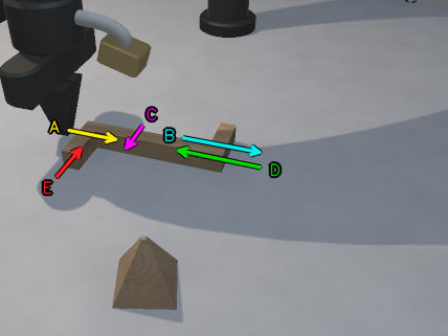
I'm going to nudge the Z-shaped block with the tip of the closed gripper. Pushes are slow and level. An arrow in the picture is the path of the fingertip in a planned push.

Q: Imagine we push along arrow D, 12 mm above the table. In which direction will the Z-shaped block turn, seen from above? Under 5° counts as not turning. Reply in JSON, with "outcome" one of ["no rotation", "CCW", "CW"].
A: {"outcome": "no rotation"}
